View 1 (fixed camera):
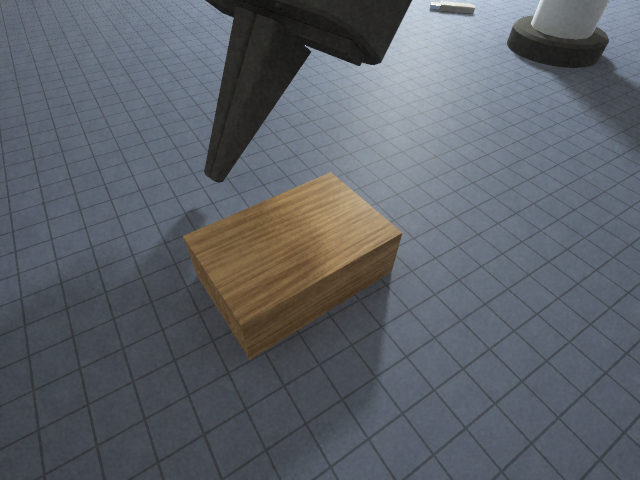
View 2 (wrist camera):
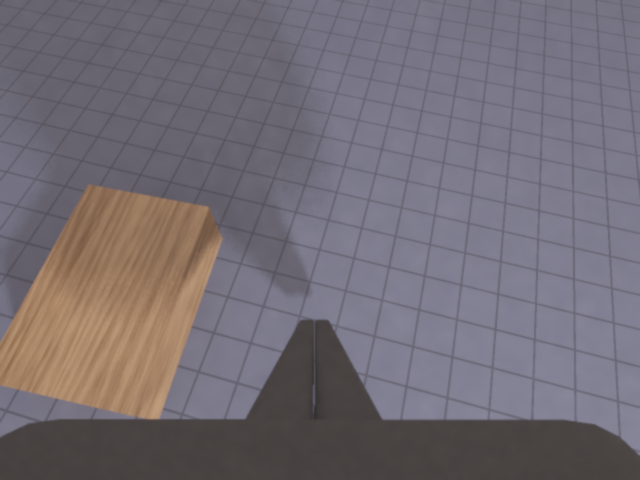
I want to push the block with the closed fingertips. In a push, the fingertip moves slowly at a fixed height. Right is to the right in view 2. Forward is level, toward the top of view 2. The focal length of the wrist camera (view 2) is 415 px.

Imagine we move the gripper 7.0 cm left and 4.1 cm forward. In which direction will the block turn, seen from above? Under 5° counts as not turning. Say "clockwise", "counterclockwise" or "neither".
counterclockwise

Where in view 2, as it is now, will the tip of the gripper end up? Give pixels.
(155, 232)

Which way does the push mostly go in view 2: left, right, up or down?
left

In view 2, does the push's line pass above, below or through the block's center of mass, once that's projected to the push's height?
Above it
